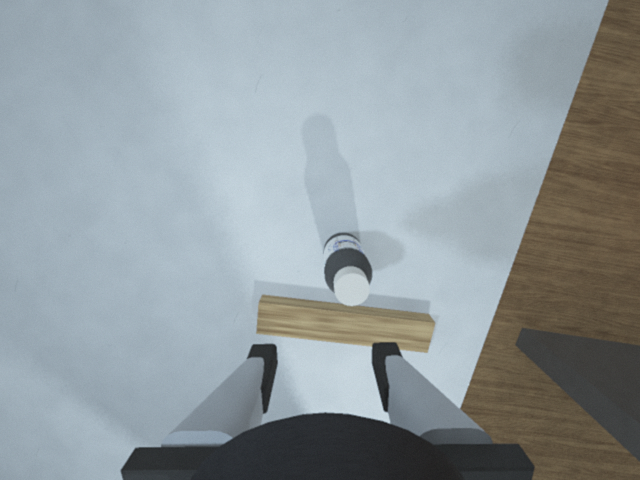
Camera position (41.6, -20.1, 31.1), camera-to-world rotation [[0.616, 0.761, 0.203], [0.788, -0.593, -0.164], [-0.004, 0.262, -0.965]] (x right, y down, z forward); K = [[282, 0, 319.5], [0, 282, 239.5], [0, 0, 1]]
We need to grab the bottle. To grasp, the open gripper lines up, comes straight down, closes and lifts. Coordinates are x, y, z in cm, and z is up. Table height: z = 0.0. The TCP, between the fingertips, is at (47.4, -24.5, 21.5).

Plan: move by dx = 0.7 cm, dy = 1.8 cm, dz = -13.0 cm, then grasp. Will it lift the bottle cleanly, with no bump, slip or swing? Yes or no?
No

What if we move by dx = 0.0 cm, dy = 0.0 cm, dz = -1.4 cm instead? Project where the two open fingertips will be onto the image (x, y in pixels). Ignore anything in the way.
(282, 333) and (366, 332)

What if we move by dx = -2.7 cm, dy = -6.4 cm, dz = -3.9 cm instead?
(166, 335) and (234, 334)

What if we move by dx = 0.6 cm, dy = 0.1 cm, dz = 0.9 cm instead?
(286, 380) and (387, 379)

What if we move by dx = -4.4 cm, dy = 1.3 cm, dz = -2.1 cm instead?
(240, 237) and (327, 235)

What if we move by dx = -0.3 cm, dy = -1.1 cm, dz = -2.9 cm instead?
(265, 325) and (339, 324)

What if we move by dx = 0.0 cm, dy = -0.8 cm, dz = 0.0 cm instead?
(262, 364) and (355, 363)

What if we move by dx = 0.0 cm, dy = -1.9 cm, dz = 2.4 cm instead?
(220, 433) and (334, 432)
